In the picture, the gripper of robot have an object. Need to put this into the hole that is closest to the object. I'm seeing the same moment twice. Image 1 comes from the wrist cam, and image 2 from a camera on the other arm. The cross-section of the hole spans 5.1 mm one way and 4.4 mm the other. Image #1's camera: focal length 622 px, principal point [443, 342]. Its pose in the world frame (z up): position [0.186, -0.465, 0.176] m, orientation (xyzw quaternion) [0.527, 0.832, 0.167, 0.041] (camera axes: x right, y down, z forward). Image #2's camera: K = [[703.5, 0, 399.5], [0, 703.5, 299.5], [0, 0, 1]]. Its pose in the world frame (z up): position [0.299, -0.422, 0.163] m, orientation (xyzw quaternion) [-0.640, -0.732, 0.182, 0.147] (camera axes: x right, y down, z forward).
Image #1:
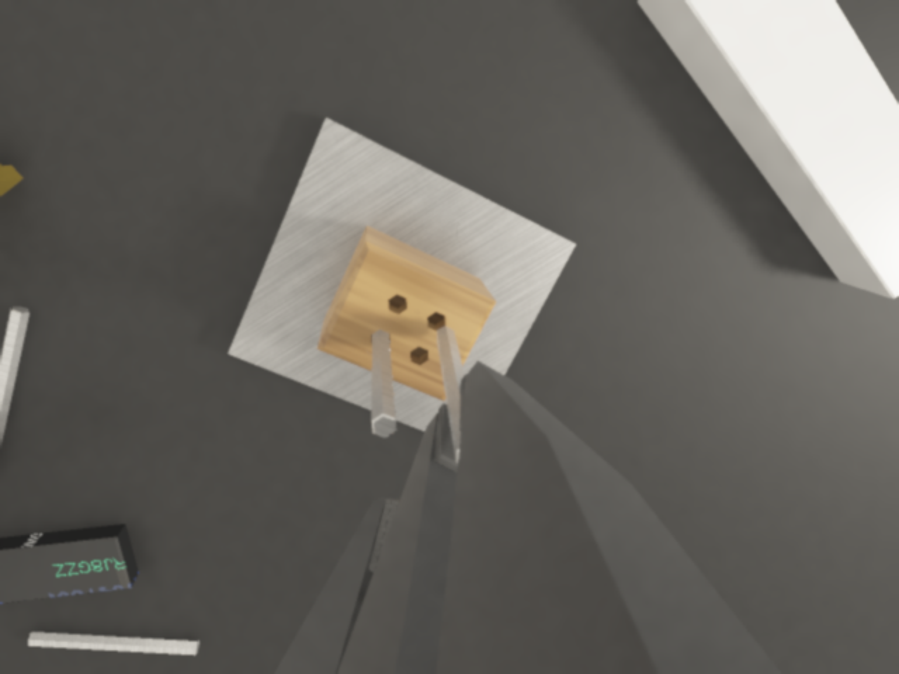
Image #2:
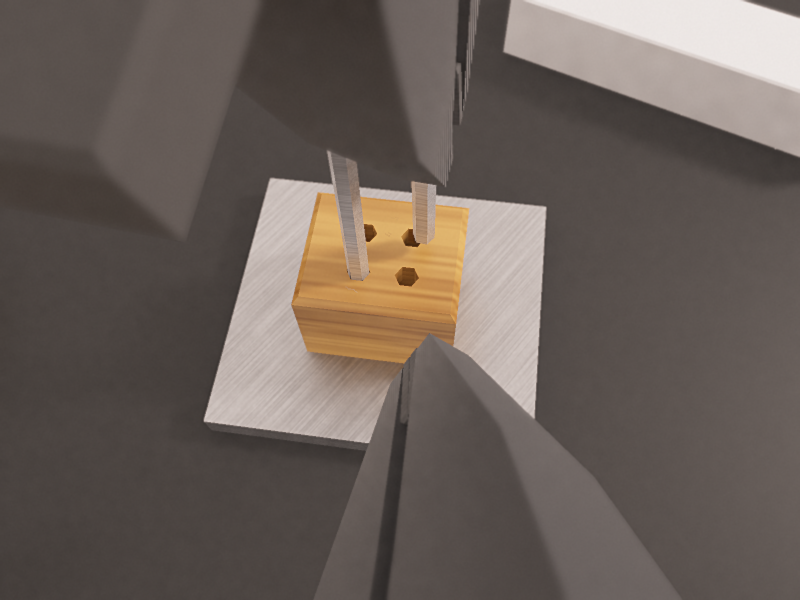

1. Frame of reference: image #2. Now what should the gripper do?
Swing the object's back end 4.4° further from the camera, pivoting on its tip. Turn it 5.6° anticlockwise, as seen from its back end. Move the object 2 mm to the left and 2 mm further from the camera. Then push it straight in.
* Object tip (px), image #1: [445, 334]
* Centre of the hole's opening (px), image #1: [436, 321]
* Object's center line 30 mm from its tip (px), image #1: [456, 393]
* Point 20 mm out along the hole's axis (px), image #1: [445, 349]
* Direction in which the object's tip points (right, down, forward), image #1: [-0.07, -0.39, 0.92]
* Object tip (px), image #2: [423, 235]
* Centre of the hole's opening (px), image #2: [412, 237]
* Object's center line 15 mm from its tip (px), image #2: [423, 199]
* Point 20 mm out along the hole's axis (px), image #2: [412, 181]
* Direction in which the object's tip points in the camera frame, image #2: [0.03, 0.39, 0.92]
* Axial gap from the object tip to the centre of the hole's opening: 3 mm
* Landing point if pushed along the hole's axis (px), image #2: [423, 244]
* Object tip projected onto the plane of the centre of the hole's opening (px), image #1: [443, 330]
